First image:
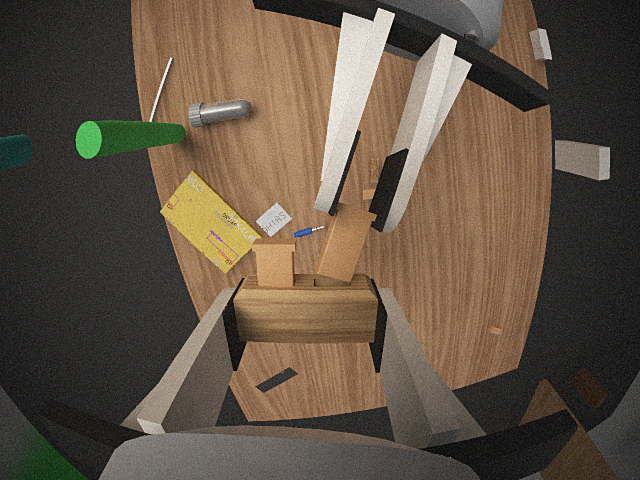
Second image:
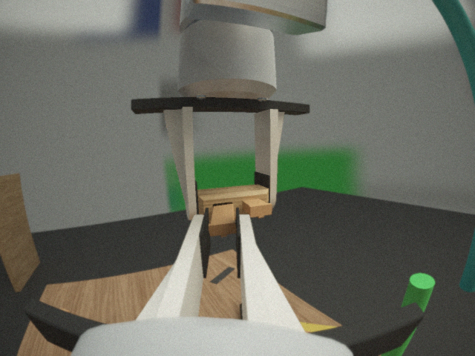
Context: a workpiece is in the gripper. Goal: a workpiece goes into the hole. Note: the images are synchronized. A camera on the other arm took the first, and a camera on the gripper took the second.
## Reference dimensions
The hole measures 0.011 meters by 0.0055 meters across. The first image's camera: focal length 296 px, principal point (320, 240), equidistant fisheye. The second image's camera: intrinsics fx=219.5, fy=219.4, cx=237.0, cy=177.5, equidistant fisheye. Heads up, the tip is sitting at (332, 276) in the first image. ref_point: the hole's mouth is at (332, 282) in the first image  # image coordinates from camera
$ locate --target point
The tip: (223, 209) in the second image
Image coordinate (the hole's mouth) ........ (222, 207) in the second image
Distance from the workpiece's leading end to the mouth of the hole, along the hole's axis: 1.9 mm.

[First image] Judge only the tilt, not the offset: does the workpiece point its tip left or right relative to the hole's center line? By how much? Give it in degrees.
left, 18 degrees
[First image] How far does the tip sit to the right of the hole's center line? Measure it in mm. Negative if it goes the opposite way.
0.0
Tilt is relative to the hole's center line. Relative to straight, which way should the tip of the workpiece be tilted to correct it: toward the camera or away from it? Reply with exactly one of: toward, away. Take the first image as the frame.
away
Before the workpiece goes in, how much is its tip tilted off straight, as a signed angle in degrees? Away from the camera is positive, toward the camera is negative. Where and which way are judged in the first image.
-9°
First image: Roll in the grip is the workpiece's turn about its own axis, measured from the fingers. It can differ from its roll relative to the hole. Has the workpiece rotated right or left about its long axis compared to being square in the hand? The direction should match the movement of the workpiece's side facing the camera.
right
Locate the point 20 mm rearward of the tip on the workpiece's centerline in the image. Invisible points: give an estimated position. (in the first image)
(354, 211)
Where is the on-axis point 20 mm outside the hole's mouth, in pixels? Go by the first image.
(333, 216)
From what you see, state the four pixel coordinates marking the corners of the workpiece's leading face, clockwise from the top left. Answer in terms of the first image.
(314, 269), (346, 277), (350, 283), (316, 274)
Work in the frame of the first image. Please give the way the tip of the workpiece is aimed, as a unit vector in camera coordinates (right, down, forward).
[-0.31, 0.94, 0.15]
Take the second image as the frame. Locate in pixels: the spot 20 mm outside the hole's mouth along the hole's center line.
(235, 219)
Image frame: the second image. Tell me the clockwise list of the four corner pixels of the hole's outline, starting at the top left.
(212, 203), (232, 201), (232, 211), (213, 213)
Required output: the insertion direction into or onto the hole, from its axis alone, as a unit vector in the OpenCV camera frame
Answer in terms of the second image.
[-0.33, -0.15, 0.93]
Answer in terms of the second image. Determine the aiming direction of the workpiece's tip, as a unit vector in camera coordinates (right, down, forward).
[-0.03, -0.30, 0.95]
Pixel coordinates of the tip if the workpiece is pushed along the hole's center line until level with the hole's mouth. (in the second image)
(222, 208)
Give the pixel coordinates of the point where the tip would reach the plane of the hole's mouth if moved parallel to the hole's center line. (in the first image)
(332, 282)
